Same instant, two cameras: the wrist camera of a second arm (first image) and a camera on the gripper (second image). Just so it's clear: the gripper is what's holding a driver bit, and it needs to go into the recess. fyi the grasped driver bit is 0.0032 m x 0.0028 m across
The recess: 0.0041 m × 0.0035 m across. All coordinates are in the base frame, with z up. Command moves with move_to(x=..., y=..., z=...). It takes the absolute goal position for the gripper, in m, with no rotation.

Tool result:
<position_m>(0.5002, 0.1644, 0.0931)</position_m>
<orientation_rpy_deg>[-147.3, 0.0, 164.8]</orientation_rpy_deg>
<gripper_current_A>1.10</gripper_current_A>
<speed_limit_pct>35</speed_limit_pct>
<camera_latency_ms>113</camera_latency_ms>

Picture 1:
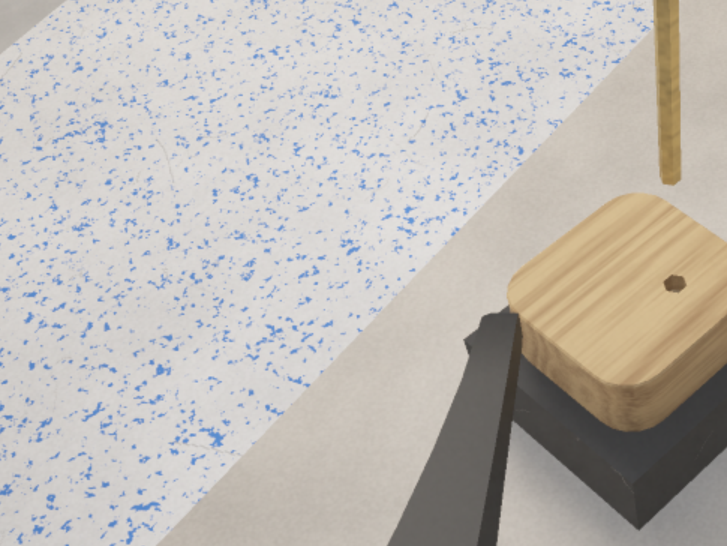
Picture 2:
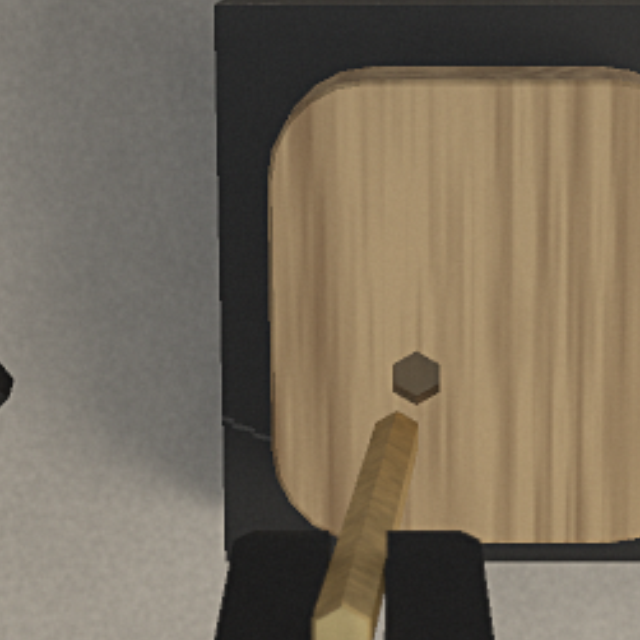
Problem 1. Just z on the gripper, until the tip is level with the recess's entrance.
move_to(x=0.5002, y=0.1644, z=0.0676)
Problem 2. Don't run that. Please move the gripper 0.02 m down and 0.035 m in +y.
move_to(x=0.5002, y=0.1994, z=0.0731)
